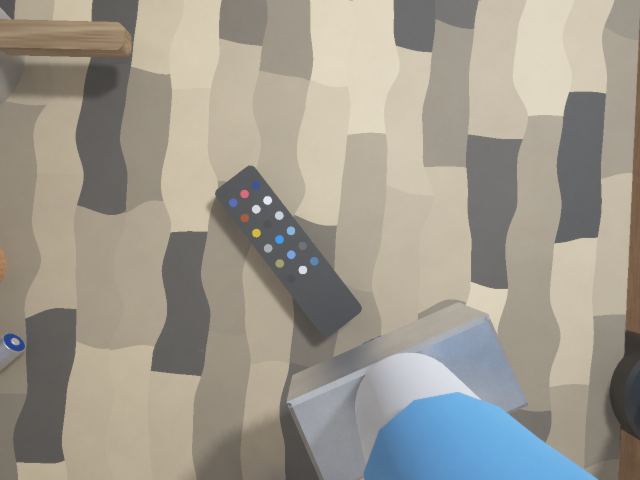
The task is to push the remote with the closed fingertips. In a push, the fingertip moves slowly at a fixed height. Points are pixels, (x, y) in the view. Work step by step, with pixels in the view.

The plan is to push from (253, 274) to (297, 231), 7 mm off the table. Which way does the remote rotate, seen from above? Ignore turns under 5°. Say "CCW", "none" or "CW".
Center of mass: (289, 250)
Looking along the push, its line passes 7 mm left of the center of mass.
Pushing on the left turns it clockwise.
Answer: CW
